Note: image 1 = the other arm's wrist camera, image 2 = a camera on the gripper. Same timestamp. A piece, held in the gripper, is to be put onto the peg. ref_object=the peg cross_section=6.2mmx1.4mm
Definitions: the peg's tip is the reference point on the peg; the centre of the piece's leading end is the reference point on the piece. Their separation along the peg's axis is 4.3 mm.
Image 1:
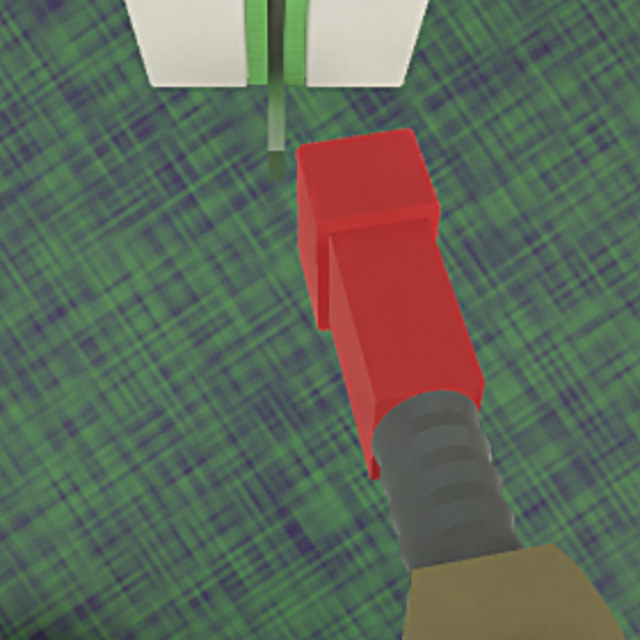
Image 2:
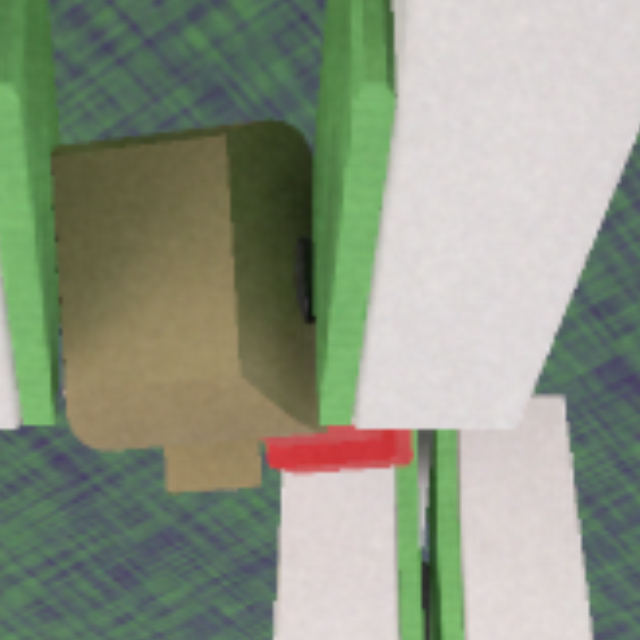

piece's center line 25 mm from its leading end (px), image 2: x=278, y=338
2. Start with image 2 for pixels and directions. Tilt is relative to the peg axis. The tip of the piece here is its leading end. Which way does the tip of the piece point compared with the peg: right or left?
Right
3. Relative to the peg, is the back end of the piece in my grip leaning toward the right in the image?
No
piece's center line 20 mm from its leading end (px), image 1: x=413, y=394
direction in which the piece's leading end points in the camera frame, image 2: [0.25, -0.09, 0.96]
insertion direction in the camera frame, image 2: [0.08, 0.25, 0.97]
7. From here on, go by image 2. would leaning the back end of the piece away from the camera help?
yes
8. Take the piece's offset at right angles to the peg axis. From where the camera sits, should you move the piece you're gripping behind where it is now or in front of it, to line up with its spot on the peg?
Behind
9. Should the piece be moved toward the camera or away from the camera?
away from the camera
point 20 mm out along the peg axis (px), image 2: x=438, y=222
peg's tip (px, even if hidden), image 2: x=427, y=351
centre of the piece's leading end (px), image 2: x=346, y=376
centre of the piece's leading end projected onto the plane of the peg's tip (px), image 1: x=351, y=147
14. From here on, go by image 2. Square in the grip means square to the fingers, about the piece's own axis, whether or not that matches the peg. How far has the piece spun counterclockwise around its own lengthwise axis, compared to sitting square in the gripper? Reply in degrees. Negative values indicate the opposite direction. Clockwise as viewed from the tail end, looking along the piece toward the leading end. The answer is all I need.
4
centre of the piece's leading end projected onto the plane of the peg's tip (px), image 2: x=346, y=399
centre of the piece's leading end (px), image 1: x=352, y=193
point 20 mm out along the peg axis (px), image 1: x=276, y=389
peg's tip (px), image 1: x=276, y=165
